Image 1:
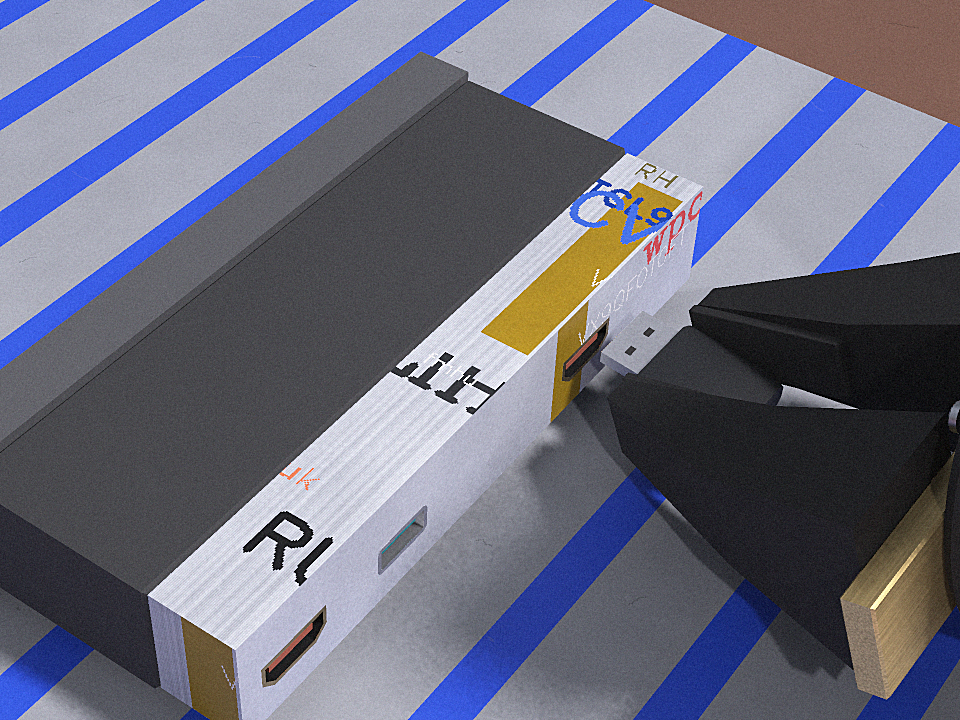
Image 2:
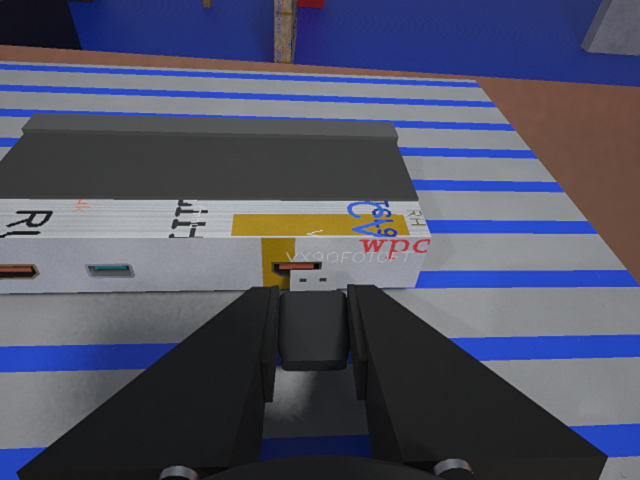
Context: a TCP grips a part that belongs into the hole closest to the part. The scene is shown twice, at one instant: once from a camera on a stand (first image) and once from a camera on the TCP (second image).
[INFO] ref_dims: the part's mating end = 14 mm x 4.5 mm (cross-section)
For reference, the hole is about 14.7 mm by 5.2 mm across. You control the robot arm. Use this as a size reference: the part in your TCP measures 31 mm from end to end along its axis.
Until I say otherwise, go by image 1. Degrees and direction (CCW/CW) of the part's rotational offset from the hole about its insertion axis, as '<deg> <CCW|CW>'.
4 CCW

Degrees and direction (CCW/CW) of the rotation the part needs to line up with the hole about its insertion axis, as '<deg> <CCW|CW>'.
4 CW

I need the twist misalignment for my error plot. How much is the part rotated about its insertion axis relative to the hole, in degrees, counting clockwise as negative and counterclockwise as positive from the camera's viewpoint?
4°

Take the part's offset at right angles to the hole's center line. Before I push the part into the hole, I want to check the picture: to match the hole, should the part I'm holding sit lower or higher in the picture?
lower

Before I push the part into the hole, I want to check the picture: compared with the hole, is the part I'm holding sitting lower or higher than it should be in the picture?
higher

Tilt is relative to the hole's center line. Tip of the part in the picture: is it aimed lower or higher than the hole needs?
higher

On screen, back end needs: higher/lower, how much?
Higher, 5°

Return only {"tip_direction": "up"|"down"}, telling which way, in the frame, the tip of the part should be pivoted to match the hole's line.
{"tip_direction": "down"}

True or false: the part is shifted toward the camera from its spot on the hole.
False

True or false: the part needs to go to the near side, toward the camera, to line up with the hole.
True

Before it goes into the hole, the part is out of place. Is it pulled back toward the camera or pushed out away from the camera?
Pushed out
